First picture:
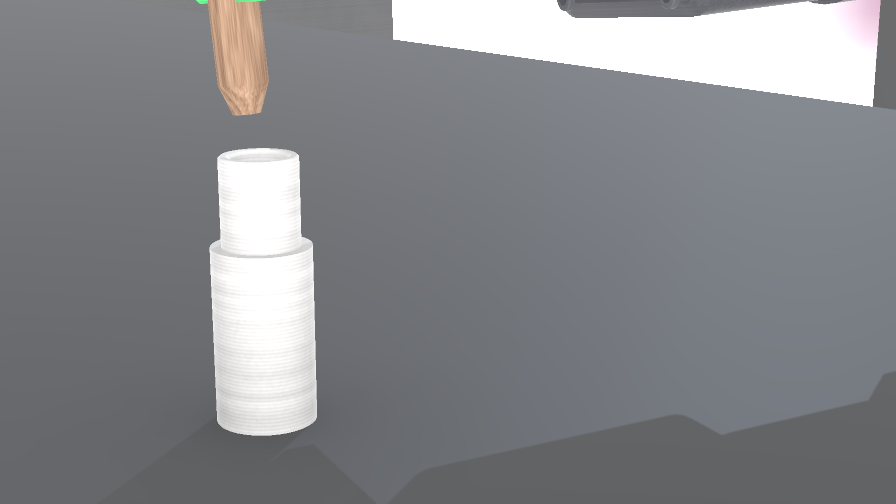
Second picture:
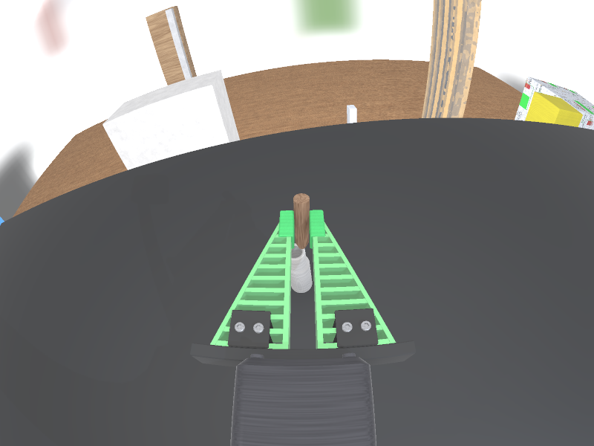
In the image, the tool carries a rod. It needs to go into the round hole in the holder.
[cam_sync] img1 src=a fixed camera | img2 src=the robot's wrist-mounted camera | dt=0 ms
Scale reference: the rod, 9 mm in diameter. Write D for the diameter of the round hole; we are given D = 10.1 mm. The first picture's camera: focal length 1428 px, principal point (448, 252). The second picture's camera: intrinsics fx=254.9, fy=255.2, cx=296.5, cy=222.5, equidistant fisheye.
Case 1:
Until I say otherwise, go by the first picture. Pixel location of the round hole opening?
(258, 155)
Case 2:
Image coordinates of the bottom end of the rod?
(247, 113)
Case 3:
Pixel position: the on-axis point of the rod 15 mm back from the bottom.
(236, 28)
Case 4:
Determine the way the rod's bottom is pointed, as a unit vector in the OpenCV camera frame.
[0.09, 0.97, 0.21]
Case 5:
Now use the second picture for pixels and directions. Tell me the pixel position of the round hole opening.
(294, 251)
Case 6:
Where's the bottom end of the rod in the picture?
(302, 246)
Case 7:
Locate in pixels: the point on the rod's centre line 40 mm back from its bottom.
(301, 201)
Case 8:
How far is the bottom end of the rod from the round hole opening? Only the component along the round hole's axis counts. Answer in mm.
6.6 mm
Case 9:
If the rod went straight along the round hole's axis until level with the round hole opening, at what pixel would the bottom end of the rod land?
(302, 251)
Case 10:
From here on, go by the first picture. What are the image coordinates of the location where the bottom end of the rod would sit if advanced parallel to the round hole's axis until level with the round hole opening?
(248, 149)
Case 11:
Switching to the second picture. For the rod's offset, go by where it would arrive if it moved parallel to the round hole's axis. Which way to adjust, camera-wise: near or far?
Far.
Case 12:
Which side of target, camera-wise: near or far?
Near.
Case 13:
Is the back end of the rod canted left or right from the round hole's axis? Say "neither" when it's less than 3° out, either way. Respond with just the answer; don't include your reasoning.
Right
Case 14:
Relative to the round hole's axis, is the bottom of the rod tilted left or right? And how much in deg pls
Left, 5°
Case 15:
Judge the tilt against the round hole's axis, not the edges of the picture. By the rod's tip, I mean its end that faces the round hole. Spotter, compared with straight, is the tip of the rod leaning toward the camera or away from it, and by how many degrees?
Toward the camera, 2°
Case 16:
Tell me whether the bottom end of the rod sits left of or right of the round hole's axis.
Right
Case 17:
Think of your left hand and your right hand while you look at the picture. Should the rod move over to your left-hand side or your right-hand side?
It should move over to the left-hand side.
